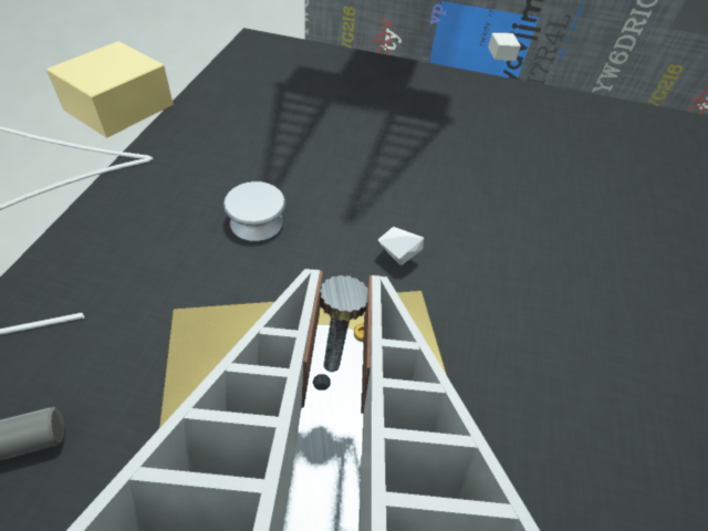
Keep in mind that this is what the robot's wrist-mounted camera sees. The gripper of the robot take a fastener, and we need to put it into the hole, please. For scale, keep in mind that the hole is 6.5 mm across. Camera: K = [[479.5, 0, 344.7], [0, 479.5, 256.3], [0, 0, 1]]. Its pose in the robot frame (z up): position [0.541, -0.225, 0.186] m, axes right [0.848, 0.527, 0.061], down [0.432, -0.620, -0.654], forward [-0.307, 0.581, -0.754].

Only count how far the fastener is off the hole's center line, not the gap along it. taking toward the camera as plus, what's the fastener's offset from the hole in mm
+8.5 mm

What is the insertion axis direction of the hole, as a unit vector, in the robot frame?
[0.00, 0.00, -1.00]

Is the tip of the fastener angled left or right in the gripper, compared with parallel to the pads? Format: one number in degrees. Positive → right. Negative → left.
-3

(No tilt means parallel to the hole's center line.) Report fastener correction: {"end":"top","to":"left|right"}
{"end":"top","to":"left"}

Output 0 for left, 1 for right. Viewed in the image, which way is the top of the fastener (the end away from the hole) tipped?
1

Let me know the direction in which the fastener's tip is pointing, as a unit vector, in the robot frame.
[0.01, -0.16, -0.99]

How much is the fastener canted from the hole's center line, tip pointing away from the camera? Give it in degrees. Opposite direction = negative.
-8

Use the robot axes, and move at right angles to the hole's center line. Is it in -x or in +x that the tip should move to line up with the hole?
-x

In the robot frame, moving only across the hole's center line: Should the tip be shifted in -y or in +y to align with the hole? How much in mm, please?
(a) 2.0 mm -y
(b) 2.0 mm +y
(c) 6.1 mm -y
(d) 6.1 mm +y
d

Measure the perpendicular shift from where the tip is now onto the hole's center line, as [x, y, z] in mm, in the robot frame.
[-6.5, 6.1, 0.0]

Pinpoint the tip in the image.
x=331, y=365

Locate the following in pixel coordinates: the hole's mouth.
x=321, y=382

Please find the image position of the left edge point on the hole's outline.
x=312, y=381

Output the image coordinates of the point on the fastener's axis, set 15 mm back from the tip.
x=338, y=330

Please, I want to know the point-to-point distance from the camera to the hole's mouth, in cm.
16.4 cm

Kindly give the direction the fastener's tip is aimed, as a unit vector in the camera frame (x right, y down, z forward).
[-0.13, 0.75, 0.65]

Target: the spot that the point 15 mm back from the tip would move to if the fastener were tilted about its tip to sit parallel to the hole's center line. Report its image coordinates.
x=333, y=337

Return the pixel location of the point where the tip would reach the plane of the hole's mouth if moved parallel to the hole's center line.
x=328, y=407
